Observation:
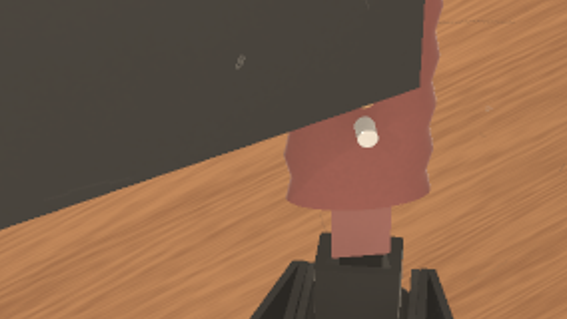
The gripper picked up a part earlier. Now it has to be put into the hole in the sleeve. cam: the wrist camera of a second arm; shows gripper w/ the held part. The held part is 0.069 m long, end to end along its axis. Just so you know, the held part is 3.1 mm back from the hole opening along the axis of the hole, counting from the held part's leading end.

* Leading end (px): (358, 245)
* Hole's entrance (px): (359, 253)
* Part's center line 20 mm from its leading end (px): (359, 141)
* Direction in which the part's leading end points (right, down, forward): [-0.07, 0.77, 0.63]
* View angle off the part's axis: 50 degrees
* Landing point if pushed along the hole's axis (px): (358, 260)
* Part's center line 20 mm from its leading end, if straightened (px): (359, 141)
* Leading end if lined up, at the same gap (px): (359, 238)

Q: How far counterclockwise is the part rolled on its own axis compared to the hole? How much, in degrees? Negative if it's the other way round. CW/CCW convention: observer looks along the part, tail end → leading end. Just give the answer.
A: 13

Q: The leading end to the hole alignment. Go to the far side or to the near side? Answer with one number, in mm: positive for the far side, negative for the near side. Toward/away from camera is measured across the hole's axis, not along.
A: 1.7
